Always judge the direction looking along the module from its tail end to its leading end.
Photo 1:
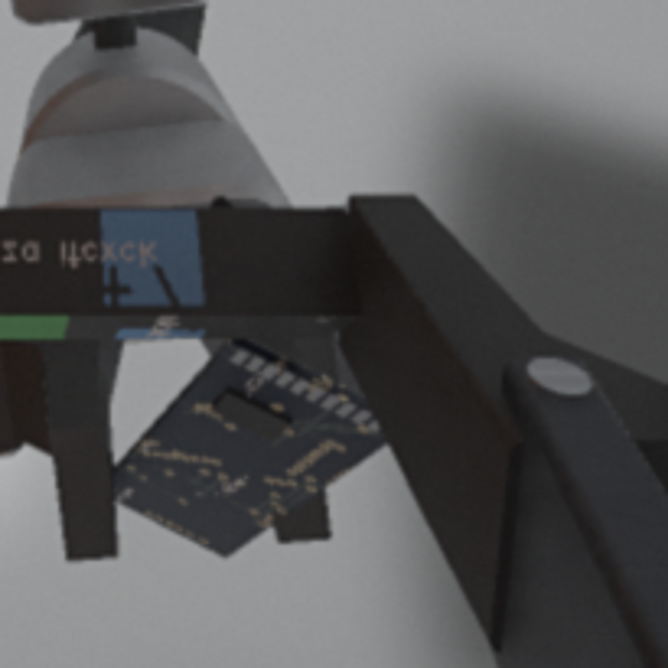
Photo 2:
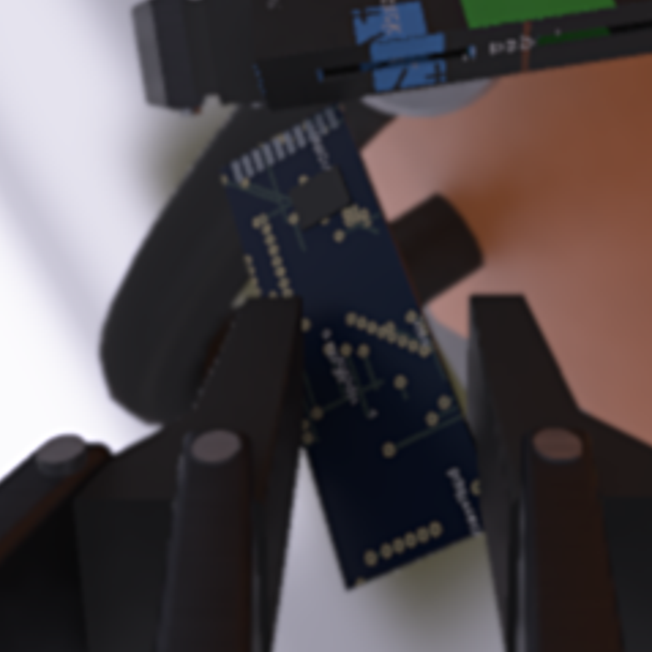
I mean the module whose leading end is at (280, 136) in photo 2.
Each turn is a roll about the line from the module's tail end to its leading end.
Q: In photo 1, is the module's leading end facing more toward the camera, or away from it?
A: toward

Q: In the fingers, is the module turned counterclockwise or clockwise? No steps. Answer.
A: counterclockwise

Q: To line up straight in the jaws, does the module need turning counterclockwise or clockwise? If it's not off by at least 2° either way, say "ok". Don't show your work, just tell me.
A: clockwise
